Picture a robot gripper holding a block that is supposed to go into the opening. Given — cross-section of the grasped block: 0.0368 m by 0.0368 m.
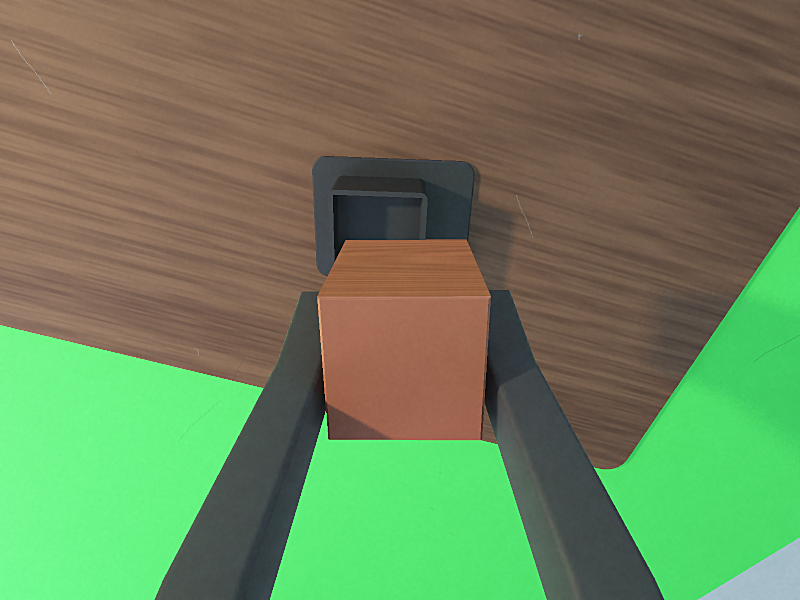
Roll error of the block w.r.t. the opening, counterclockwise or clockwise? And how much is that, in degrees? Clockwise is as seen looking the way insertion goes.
Counterclockwise, 3°
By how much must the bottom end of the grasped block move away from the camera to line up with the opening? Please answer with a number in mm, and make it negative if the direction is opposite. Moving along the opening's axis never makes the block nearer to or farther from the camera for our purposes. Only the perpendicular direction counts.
3.7
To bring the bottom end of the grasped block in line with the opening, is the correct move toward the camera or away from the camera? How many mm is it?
Away, 3.7 mm
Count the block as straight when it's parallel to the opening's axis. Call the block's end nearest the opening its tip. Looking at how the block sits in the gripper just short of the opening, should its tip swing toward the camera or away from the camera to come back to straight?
Its tip should swing 5° toward the camera.
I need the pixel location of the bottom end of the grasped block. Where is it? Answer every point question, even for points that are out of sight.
[406, 295]
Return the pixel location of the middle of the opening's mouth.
[377, 239]
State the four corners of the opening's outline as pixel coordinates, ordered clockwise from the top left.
[332, 194], [422, 198], [418, 280], [335, 277]
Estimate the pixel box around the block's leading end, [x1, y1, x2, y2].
[347, 240, 464, 345]
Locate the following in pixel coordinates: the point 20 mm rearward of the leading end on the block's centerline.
[405, 320]
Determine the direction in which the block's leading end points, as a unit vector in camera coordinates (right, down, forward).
[0.02, -0.36, 0.93]
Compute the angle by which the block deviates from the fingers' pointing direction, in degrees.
21°
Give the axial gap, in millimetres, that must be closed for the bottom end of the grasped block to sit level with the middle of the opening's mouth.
61.2 mm
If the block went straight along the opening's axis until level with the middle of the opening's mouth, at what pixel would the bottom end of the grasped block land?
[406, 233]
